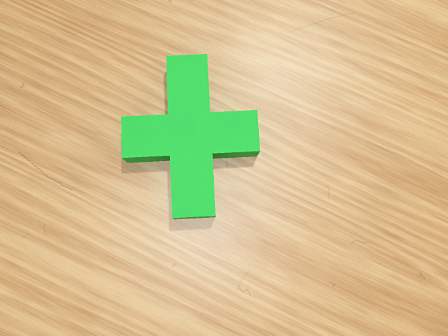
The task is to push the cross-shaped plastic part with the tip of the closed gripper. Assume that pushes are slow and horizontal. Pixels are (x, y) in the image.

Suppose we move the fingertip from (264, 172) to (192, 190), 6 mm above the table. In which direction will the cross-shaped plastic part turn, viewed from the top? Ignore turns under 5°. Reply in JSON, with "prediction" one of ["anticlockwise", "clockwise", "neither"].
{"prediction": "clockwise"}
